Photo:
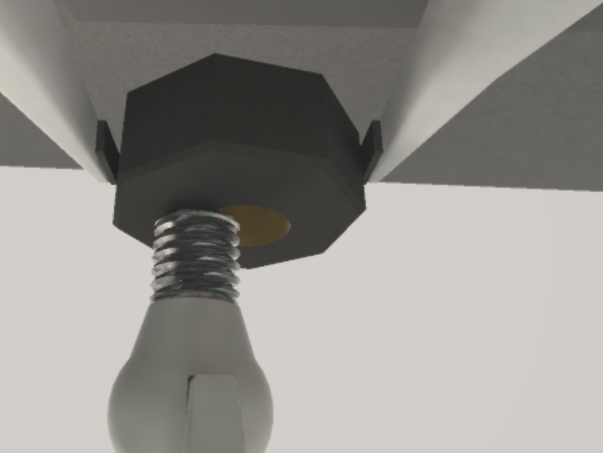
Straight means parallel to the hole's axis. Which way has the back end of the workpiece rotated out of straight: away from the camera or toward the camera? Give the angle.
Away from the camera, 5.6°
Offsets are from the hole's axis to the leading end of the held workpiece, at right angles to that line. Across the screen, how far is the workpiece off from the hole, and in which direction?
14.4 mm to the left
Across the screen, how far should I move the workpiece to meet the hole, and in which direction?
14.4 mm to the right
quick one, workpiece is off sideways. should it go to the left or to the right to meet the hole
to the right
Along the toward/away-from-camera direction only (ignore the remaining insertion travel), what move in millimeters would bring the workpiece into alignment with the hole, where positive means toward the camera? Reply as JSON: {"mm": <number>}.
{"mm": -4.0}
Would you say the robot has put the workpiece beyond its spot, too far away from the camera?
No
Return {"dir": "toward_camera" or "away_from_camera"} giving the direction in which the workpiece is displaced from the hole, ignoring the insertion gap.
{"dir": "toward_camera"}
